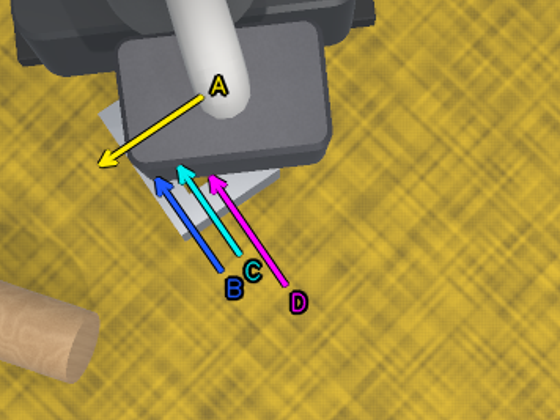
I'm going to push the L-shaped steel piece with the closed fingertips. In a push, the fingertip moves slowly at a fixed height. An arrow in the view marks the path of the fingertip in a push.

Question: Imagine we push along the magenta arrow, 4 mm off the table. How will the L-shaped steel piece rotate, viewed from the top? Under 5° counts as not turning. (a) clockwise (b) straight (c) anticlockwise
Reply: c
